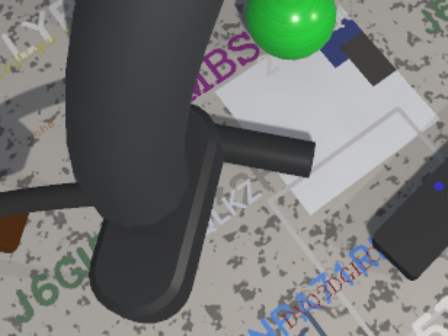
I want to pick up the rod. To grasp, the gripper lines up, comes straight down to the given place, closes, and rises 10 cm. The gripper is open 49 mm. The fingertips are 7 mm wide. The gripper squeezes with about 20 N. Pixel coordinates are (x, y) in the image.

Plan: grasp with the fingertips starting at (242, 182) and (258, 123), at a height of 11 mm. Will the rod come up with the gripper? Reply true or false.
true
